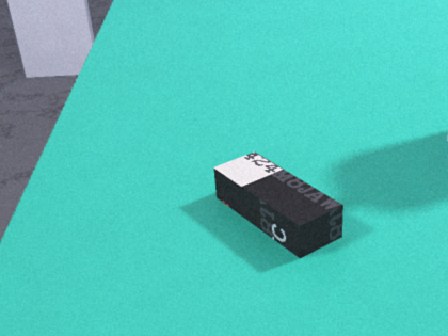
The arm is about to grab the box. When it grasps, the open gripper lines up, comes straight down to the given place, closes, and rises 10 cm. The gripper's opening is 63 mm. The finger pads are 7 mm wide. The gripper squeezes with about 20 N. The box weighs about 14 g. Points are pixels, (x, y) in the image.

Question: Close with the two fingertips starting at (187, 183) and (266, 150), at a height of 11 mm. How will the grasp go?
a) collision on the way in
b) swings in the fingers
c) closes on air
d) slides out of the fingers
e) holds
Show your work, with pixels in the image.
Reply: Way in: clear.
Between the pads: nothing. They close 7 mm to the side of it.
Answer: c
